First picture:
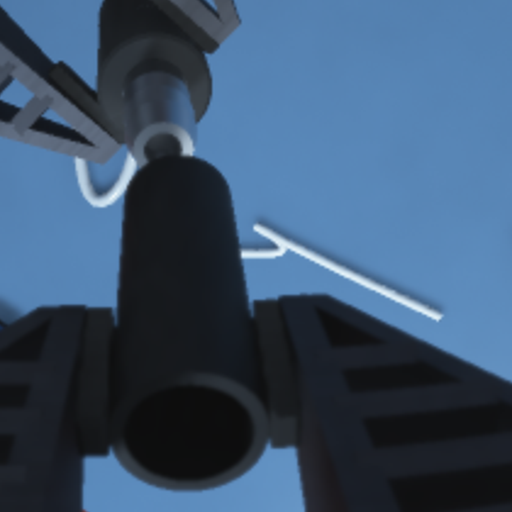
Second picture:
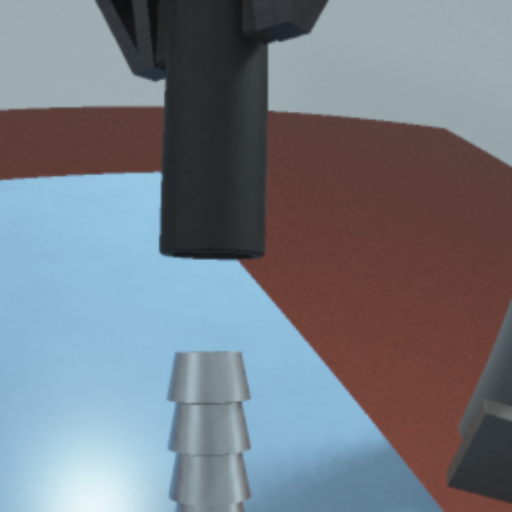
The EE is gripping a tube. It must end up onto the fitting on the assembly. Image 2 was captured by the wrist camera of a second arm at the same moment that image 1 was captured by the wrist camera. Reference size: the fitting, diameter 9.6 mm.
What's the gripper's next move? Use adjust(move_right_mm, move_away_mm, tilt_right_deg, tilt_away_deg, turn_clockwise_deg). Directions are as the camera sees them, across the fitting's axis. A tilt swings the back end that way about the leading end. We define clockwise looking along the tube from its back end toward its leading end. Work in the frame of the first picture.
adjust(-0.8, -1.8, 3, 0, 0)
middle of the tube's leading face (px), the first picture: (177, 202)
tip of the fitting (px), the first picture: (163, 150)
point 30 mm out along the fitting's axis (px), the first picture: (181, 275)
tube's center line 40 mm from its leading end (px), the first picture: (189, 434)
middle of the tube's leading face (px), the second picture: (212, 255)
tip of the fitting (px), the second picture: (208, 351)
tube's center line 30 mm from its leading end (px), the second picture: (218, 19)
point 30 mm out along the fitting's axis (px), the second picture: (206, 97)
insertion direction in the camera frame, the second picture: [0.01, 1.00, 0.08]
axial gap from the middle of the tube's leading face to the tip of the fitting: 11.1 mm
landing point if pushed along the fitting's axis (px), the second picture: (212, 351)
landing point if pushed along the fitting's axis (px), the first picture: (171, 162)
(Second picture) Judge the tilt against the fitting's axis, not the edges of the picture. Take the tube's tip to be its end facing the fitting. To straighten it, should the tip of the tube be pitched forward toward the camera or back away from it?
The tip should be pitched forward toward the camera.
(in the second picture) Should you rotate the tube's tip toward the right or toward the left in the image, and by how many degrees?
Toward the right, 2.0°
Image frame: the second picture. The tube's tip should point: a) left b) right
b
